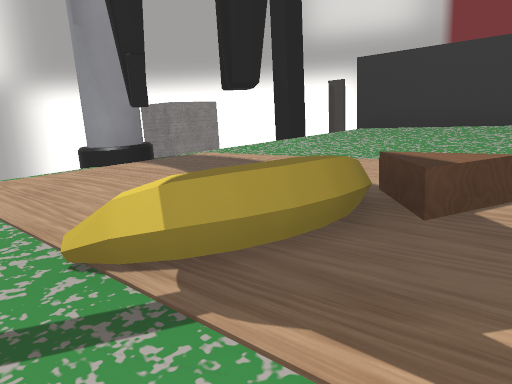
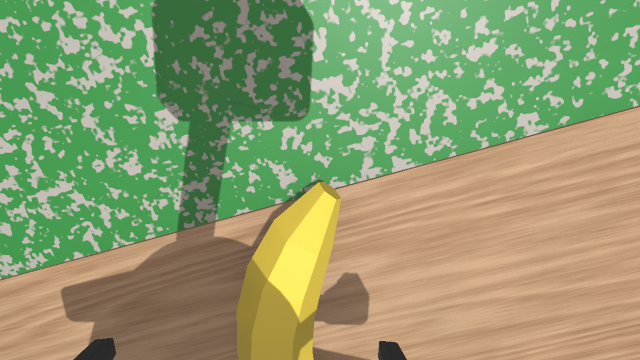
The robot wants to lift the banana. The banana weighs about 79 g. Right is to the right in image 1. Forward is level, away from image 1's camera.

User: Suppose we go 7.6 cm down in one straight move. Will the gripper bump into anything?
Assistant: Yes
